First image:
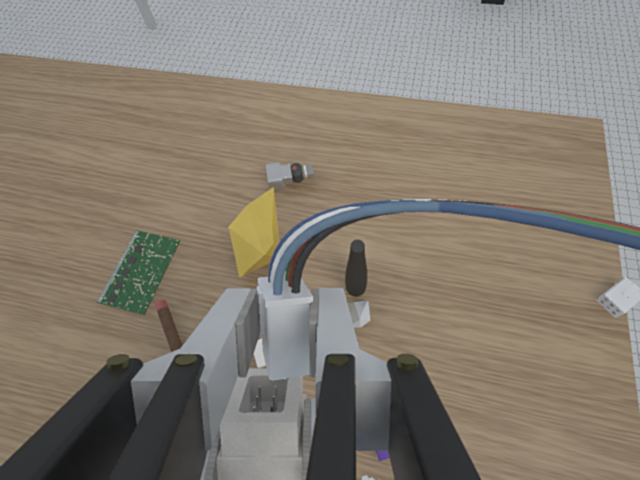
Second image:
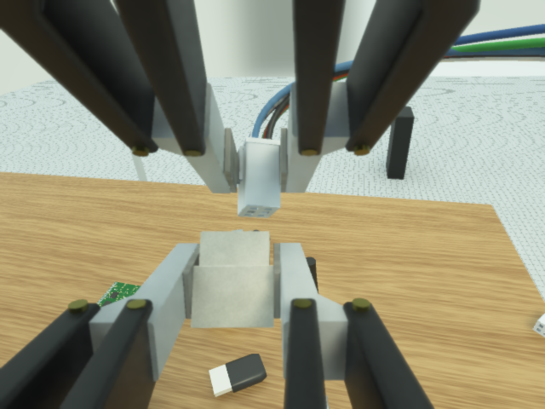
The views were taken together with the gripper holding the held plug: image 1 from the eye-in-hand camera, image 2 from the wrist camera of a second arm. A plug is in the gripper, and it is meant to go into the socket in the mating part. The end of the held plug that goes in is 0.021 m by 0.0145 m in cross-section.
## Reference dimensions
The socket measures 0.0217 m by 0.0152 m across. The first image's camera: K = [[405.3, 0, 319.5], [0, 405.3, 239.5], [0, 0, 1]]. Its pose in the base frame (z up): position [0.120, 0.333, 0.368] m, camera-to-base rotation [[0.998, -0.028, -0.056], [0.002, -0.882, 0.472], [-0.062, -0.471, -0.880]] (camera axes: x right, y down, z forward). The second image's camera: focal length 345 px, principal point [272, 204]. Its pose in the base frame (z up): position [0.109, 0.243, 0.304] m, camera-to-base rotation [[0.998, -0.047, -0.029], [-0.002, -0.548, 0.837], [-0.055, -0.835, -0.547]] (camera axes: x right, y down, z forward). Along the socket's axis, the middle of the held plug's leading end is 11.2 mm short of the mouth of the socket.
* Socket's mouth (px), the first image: [265, 392]
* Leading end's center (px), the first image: [286, 361]
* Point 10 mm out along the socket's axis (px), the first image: [264, 367]
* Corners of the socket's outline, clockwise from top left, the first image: [249, 375], [288, 375], [283, 412], [237, 412]
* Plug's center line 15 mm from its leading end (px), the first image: [284, 323]
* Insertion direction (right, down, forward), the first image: [0.01, 0.97, 0.24]
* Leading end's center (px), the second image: [258, 212]
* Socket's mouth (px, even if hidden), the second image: [239, 238]
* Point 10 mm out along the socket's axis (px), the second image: [239, 214]
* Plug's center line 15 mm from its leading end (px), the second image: [258, 178]
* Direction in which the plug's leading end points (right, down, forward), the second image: [0.01, 0.97, -0.25]
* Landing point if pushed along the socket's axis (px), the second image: [257, 238]
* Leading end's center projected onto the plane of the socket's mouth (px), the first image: [286, 389]

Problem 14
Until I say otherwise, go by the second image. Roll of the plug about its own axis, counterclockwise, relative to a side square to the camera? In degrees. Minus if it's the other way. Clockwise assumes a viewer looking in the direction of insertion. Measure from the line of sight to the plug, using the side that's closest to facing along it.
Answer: 12

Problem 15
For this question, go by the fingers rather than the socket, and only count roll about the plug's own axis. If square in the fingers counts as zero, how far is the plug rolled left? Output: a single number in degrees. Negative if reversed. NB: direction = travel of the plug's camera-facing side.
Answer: -15

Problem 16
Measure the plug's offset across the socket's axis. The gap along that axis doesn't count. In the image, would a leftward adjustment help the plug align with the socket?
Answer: Yes

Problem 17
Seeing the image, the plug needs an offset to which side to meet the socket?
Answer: The left

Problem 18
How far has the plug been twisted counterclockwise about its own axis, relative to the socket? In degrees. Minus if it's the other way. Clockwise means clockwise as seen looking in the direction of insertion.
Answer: 15
